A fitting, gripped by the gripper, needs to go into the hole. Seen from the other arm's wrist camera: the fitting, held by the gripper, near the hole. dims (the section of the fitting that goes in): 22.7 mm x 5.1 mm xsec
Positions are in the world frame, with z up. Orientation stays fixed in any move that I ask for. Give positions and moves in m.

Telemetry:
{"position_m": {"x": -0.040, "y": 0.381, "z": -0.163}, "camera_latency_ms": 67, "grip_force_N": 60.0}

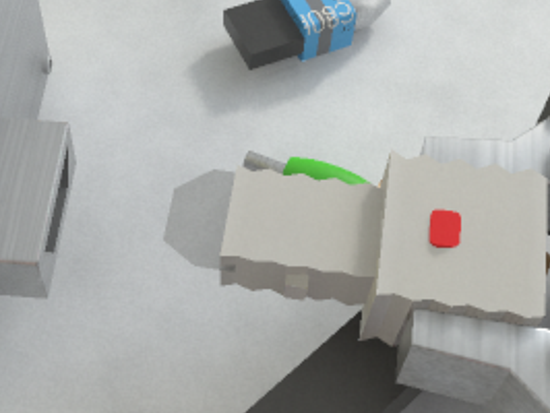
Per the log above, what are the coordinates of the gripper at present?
{"x": -0.040, "y": 0.381, "z": -0.163}
